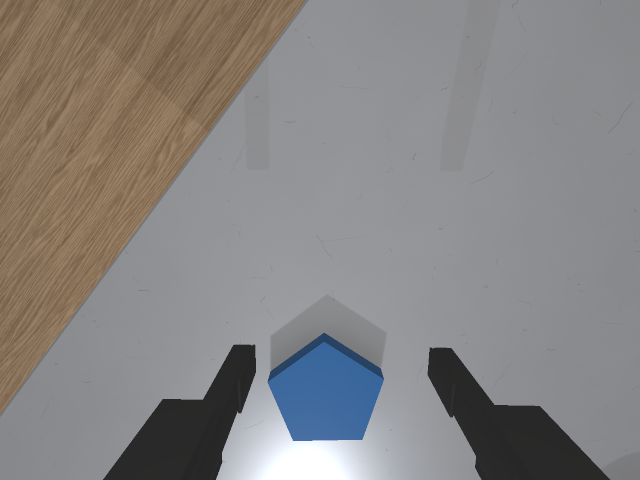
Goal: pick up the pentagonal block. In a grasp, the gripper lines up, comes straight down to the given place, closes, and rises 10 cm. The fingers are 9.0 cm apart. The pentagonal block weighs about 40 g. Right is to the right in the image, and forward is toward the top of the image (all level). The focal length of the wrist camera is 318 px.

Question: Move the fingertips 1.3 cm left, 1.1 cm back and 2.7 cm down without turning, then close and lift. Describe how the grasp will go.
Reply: The fingers miss it, and close on air.

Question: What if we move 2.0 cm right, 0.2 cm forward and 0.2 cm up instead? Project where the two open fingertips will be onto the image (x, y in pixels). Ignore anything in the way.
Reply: [293, 357] and [468, 360]

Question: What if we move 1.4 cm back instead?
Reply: [256, 381] and [426, 384]

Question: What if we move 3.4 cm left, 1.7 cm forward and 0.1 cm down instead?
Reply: [189, 326] and [363, 329]

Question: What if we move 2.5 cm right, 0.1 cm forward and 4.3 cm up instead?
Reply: [296, 415] and [528, 420]

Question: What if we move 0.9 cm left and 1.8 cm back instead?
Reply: [239, 388] and [408, 391]

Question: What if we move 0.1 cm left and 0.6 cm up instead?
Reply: [250, 365] and [430, 368]

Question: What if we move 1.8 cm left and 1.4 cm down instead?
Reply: [230, 344] and [388, 347]
